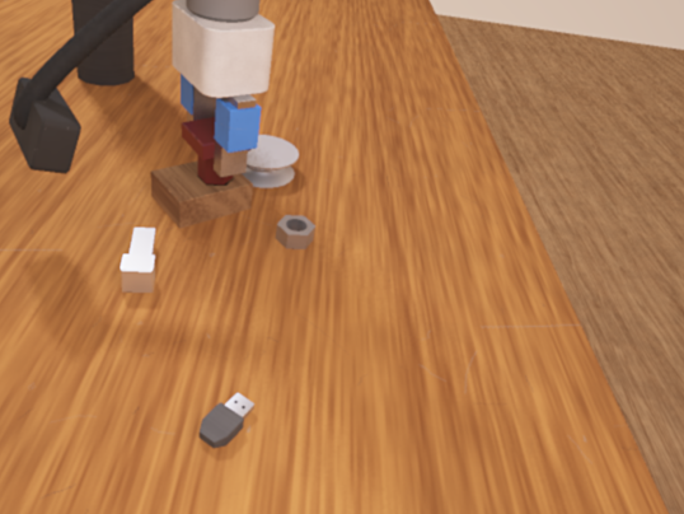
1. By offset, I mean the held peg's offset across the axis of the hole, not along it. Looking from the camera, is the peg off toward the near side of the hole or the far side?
Near side
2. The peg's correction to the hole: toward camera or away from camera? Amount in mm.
Away from camera, 3 mm.
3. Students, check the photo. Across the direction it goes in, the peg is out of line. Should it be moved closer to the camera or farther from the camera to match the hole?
Farther
